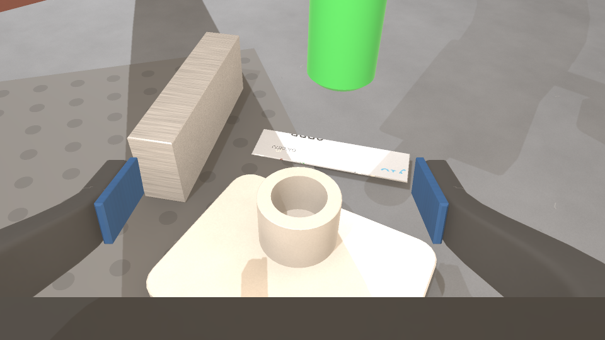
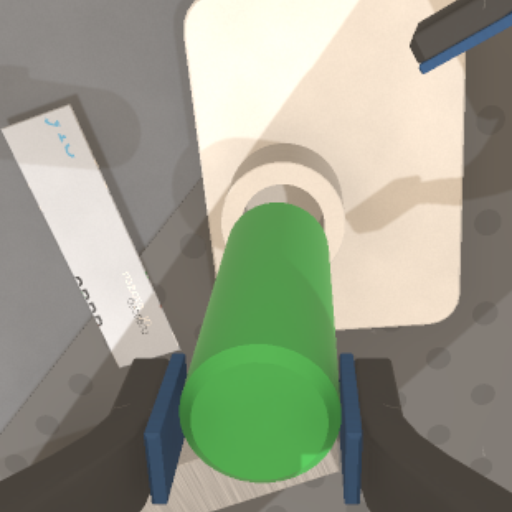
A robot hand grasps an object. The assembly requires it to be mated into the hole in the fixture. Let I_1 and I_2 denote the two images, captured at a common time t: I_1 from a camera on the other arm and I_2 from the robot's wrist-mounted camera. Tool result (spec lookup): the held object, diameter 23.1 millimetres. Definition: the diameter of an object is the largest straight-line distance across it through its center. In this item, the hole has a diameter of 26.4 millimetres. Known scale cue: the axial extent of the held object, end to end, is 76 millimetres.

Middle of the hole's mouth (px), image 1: [299, 195]
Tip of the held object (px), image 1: [340, 75]
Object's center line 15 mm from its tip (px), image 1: [344, 34]
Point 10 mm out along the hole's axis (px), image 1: [299, 180]
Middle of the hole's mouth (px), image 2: [283, 225]
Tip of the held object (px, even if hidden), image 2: [278, 250]
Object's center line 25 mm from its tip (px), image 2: [273, 290]
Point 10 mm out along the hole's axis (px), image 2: [282, 235]
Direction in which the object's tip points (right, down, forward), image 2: [0.00, -0.47, 0.88]
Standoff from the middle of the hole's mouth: 69.6 mm
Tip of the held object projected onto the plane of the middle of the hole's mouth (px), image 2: [285, 177]
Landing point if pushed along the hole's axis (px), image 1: [326, 210]

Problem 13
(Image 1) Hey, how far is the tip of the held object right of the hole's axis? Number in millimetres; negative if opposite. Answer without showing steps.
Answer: 13.1

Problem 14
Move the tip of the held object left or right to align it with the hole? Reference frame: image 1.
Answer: Left

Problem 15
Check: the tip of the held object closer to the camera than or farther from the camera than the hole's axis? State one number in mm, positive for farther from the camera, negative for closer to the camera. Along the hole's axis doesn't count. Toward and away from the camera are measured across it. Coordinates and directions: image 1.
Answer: -8.1
